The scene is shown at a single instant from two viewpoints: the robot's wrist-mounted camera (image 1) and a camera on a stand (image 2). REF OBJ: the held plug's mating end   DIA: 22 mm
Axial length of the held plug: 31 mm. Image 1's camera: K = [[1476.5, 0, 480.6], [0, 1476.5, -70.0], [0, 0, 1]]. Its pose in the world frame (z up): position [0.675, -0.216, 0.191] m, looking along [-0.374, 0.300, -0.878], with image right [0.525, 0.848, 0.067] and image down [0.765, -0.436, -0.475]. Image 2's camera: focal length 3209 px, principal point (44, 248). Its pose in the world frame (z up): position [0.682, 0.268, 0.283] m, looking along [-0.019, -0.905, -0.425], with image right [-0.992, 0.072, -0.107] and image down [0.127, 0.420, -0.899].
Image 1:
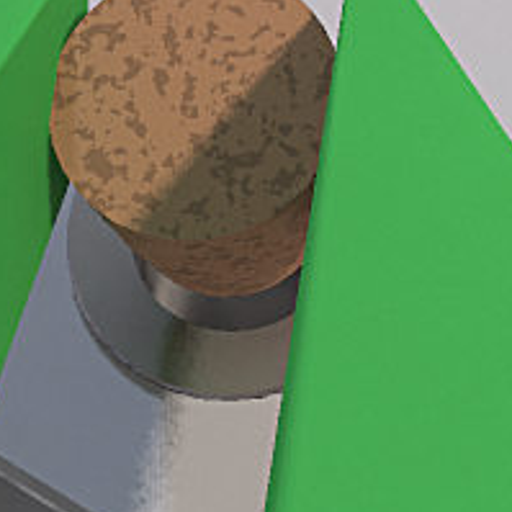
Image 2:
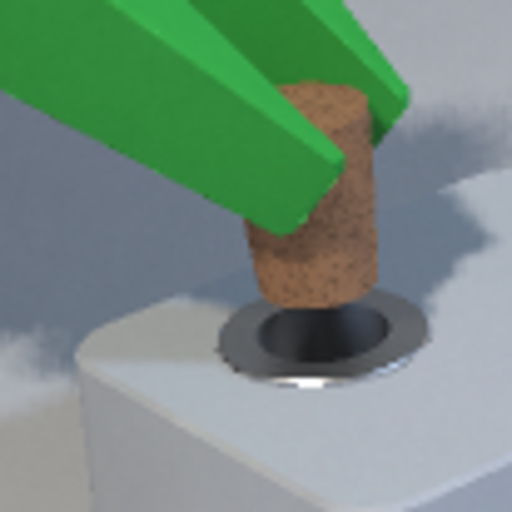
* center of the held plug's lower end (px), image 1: (231, 197)
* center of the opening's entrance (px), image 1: (239, 223)
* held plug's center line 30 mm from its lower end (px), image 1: (197, 99)
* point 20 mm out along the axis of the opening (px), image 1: (222, 158)
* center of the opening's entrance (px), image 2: (322, 331)
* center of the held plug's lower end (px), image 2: (318, 282)
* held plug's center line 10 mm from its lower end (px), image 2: (311, 227)
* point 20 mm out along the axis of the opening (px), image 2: (314, 222)
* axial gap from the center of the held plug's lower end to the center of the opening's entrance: 9.0 mm
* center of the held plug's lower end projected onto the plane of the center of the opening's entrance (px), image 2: (322, 331)
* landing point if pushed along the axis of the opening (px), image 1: (238, 224)

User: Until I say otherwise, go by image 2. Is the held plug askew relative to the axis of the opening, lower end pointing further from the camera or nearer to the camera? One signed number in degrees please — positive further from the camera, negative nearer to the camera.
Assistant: -1.6

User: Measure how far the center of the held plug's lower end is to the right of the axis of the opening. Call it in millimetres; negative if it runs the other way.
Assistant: 0.0

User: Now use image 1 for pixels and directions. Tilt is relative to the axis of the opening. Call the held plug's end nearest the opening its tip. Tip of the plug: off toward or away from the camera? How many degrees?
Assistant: Away, 2.9°
